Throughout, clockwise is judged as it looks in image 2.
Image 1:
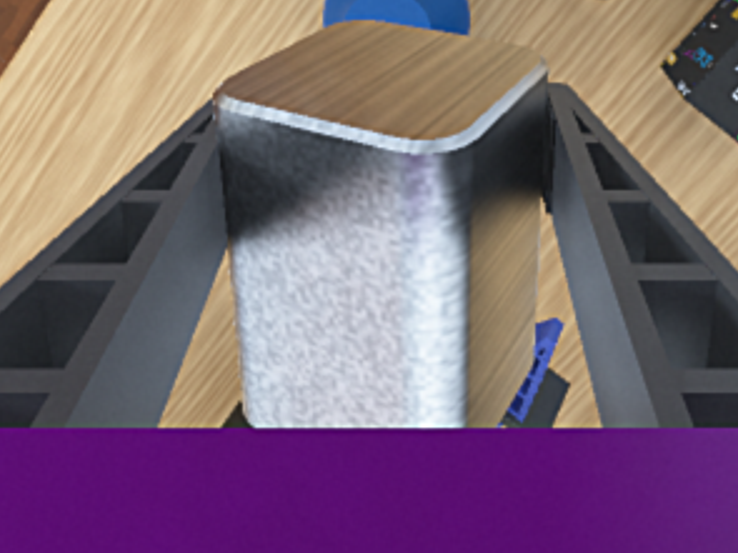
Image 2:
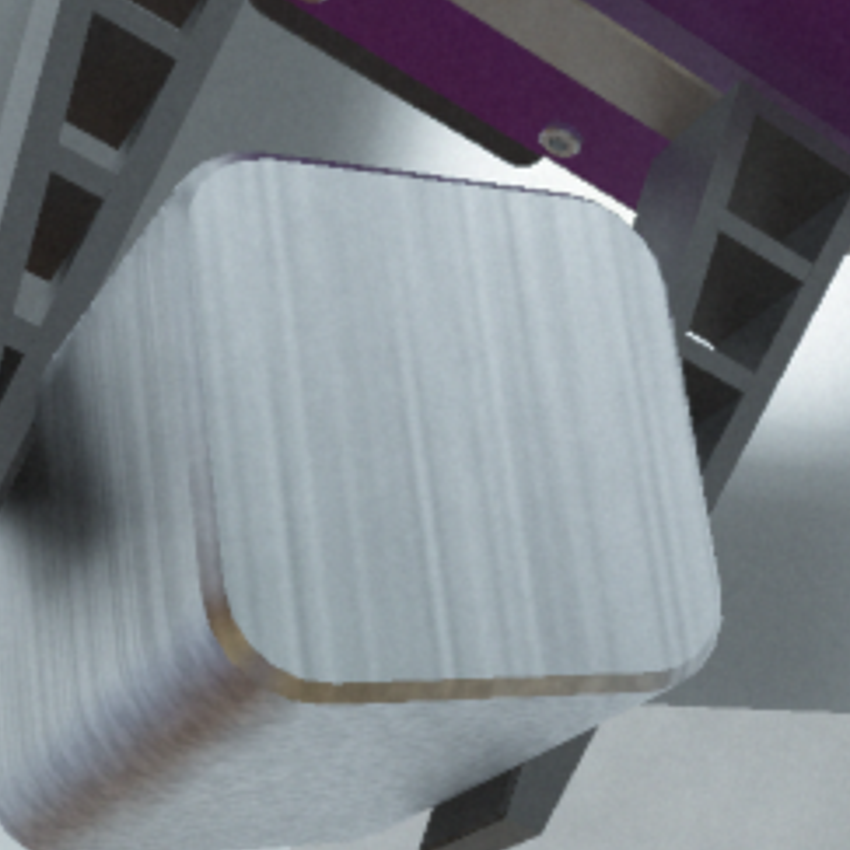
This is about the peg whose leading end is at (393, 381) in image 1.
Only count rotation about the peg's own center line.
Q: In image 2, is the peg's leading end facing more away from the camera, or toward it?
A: Toward

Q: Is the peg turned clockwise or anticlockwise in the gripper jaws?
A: Anticlockwise
